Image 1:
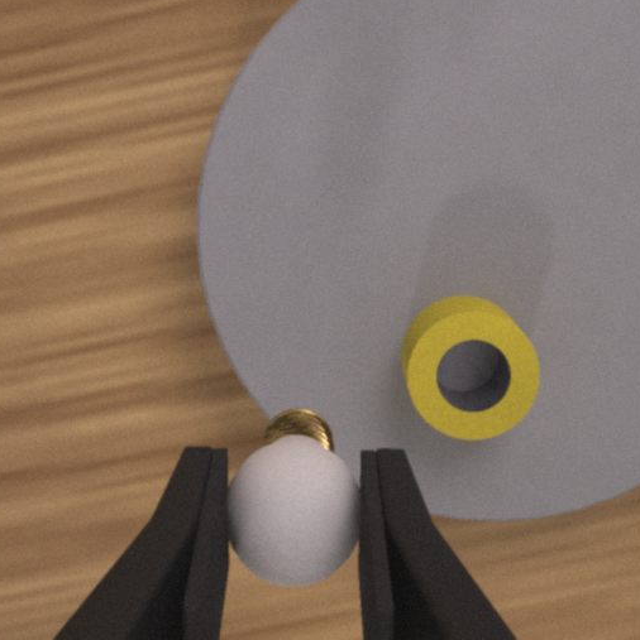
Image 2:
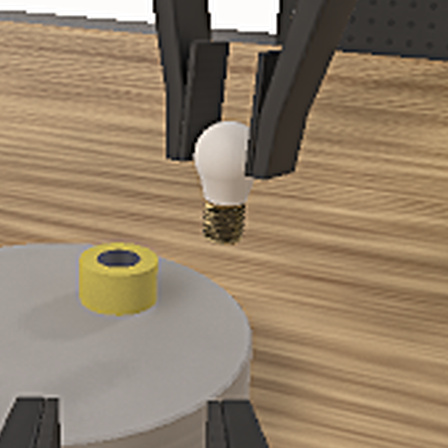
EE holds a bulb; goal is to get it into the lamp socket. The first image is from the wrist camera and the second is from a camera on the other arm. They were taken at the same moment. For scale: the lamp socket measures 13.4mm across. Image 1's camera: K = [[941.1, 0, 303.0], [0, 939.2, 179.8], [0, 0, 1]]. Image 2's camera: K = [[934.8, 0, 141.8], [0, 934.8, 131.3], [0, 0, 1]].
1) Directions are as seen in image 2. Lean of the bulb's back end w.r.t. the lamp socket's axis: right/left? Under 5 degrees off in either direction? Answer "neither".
neither
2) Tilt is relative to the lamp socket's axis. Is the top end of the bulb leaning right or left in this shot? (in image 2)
Right.
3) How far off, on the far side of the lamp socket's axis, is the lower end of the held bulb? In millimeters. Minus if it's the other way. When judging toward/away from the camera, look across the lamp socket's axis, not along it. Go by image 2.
-9.8
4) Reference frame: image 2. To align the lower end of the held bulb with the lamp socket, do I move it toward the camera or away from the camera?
Away
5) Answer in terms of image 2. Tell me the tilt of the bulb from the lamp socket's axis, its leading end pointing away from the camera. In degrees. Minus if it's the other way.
-2
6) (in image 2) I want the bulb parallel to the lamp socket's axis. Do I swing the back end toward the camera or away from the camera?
Toward
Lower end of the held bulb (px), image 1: [299, 440]
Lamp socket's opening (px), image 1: [473, 376]
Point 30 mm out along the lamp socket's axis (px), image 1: [507, 437]
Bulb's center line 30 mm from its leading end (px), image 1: [292, 530]
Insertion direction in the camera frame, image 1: [0.01, -0.10, 1.00]
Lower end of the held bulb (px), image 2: [222, 237]
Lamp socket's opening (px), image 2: [118, 258]
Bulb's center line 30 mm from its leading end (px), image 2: [230, 138]
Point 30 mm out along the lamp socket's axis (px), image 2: [120, 164]
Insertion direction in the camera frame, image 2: [-0.02, 0.96, 0.29]
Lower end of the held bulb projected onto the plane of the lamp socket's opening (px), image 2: [220, 275]
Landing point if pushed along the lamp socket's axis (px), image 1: [300, 415]
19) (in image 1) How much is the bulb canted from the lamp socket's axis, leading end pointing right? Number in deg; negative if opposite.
1
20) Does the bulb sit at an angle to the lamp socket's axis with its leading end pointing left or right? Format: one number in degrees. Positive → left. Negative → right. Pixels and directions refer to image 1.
-1
